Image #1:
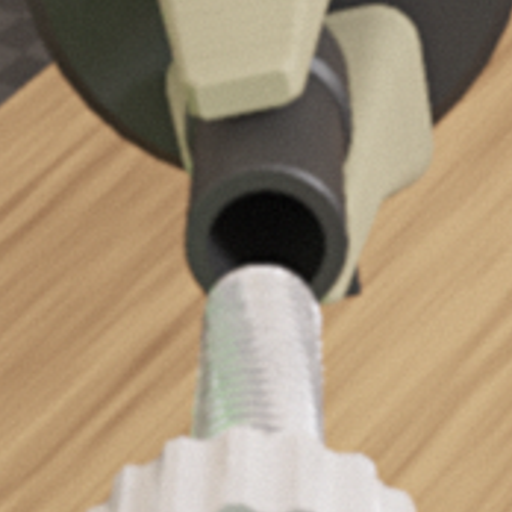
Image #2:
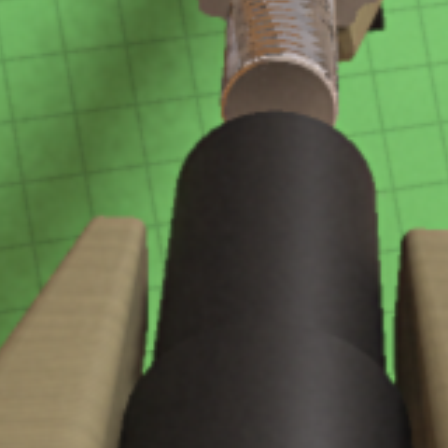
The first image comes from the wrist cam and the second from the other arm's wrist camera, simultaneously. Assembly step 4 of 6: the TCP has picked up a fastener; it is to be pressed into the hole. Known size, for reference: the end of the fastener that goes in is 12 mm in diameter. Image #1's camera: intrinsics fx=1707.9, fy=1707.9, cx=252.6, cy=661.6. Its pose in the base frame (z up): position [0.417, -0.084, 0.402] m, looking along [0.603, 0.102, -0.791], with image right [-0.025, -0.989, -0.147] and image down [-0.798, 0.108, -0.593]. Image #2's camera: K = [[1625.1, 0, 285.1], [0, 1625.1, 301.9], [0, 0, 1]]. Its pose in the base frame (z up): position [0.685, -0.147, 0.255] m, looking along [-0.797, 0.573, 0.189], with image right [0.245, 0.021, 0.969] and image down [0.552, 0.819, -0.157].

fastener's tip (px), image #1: (260, 319)
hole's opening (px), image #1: (266, 246)
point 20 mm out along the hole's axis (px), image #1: (264, 332)
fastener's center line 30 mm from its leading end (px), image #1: (256, 481)
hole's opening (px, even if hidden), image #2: (275, 197)
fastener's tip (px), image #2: (279, 111)
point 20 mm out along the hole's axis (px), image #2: (279, 93)
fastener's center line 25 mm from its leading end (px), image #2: (282, 4)
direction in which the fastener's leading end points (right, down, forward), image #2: [-0.01, 0.57, -0.82]
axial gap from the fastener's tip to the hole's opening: 17.0 mm
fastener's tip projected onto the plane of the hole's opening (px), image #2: (276, 201)
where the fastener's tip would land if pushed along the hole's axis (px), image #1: (262, 246)
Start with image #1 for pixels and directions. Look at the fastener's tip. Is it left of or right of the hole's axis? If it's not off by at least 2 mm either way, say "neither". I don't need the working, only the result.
neither
